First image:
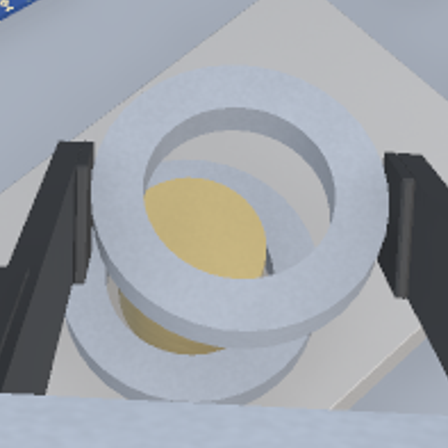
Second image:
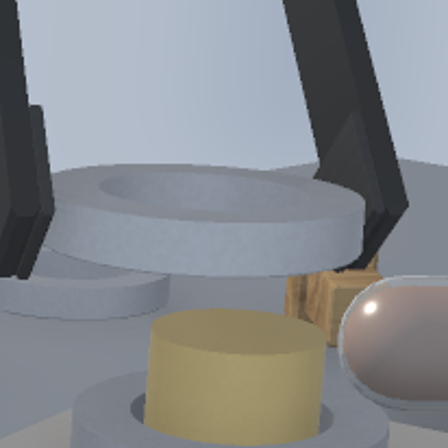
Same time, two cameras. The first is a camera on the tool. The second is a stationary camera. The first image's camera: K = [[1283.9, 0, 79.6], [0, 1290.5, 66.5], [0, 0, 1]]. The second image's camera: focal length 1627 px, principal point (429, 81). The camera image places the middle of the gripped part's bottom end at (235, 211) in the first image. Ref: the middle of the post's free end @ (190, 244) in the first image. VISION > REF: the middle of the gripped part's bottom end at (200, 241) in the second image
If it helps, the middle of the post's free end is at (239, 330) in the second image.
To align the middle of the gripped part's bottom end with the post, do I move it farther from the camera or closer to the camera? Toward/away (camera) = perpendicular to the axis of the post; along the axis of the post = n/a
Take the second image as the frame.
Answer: farther
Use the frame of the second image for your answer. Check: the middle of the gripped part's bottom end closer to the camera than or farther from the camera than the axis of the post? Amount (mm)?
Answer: closer, 1.8 mm
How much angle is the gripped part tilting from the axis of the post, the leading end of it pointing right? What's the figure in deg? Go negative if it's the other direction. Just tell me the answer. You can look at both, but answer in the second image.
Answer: 1
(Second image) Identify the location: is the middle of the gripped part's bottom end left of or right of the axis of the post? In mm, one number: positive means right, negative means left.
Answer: -5.5
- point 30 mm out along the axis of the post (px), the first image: (196, 138)
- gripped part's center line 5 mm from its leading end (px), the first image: (238, 194)
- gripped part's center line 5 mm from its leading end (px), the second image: (203, 200)
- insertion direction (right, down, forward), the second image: [-0.09, 0.99, 0.10]
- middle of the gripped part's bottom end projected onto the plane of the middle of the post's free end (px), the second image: (193, 331)
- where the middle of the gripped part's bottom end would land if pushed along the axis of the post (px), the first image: (231, 246)
